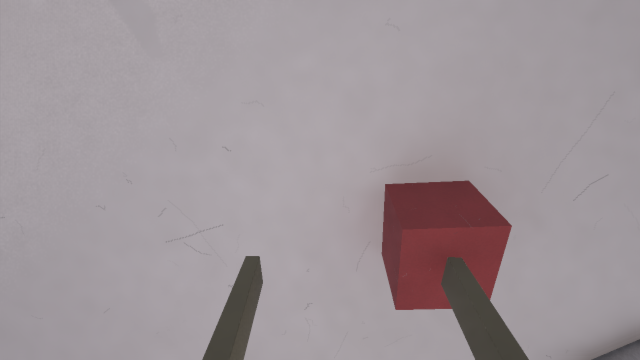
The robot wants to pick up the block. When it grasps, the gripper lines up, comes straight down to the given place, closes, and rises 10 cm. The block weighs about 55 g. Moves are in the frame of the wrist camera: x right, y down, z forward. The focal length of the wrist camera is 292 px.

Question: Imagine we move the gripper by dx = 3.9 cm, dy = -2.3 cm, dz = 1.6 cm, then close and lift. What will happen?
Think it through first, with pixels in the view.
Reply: Open fingertips: (357, 205) and (518, 205)
Their height above the table: 1.5 cm
Way in: clear.
The fingers overlap it by 2.1 cm from their tips.
Width at the pads: 3.9 cm
Once gripped, the pads press on it head-on.
Weight: about 55 g
Center of mass: (433, 242), 1.9 cm horizontally from the middle of where it's gripped
The pads can hold that.
Answer: It's held firmly, and lifts cleanly.

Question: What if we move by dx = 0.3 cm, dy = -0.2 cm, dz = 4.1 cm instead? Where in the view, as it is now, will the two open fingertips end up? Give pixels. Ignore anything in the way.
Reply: (283, 241) and (416, 242)

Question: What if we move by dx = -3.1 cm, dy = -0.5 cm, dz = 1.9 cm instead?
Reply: (201, 245) and (355, 246)

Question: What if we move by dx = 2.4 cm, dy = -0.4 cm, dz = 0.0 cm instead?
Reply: (325, 258) and (509, 259)
